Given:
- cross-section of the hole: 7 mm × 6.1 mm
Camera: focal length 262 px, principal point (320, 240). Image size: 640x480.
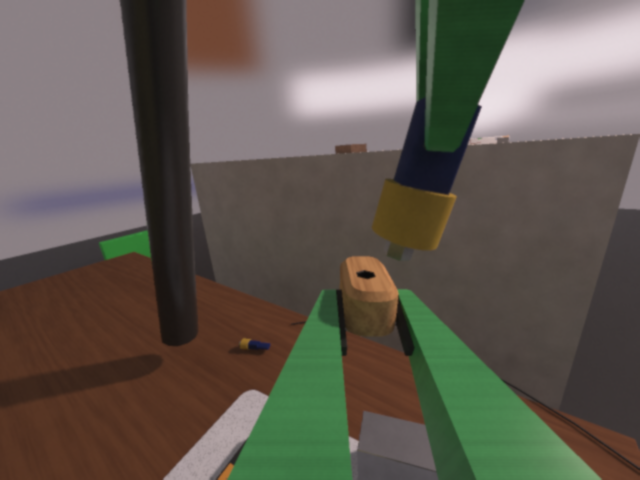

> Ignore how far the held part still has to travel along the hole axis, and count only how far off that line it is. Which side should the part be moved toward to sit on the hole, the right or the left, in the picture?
left
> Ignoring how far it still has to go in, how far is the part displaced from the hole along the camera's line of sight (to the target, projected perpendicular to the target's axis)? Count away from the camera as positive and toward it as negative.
-29.0 mm
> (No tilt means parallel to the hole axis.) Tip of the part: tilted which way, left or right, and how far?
11° to the left
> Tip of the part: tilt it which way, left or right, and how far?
11° to the right
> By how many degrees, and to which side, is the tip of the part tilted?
11° to the left
